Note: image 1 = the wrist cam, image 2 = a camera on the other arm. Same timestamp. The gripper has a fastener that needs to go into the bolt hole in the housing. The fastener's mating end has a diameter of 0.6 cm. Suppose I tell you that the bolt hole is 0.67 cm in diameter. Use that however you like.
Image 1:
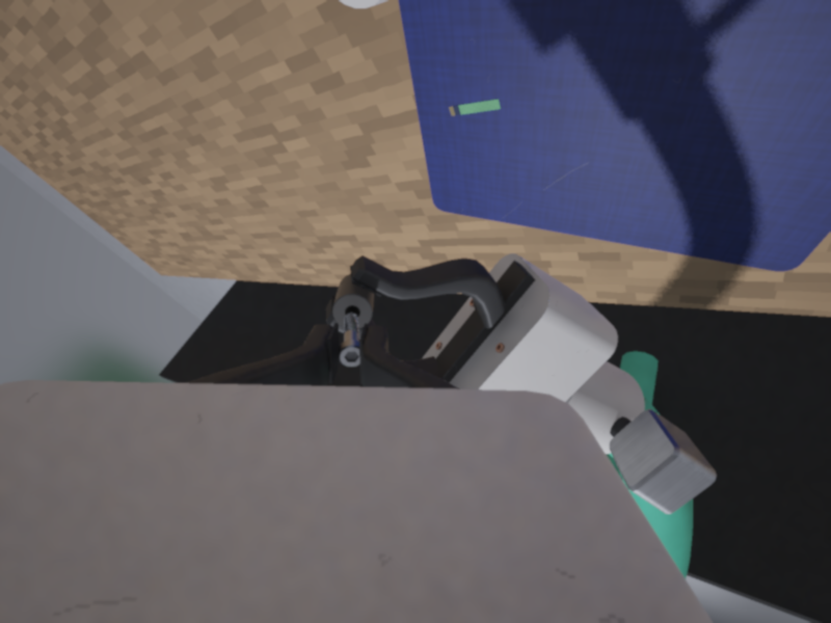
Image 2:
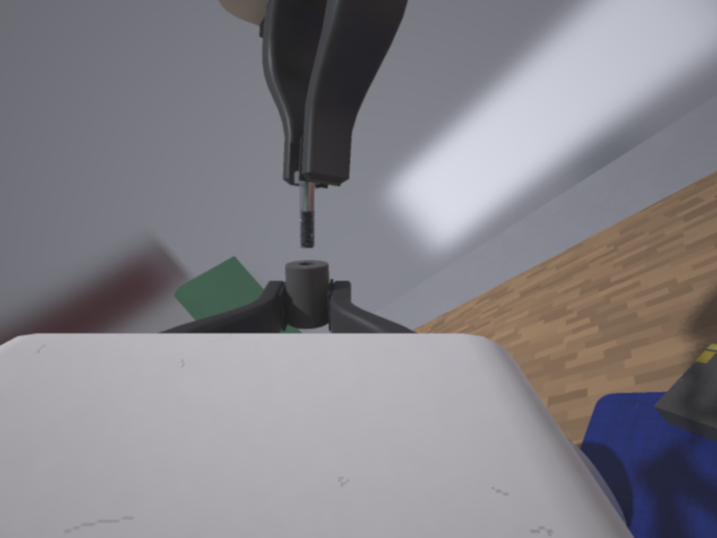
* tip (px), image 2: (307, 246)
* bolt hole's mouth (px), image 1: (352, 312)
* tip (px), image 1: (351, 319)
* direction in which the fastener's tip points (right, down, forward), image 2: [-0.04, 0.96, 0.28]
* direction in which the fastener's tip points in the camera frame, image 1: [-0.15, -0.47, 0.87]
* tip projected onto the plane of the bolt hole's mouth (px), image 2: (307, 263)
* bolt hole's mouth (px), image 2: (307, 263)
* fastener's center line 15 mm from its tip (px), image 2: (307, 208)

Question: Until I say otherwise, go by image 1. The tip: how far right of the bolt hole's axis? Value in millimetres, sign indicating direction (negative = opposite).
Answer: 0
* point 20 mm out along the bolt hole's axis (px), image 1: (348, 336)
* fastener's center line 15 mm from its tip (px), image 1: (351, 337)
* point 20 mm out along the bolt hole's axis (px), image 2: (305, 212)
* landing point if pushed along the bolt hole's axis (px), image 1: (352, 311)
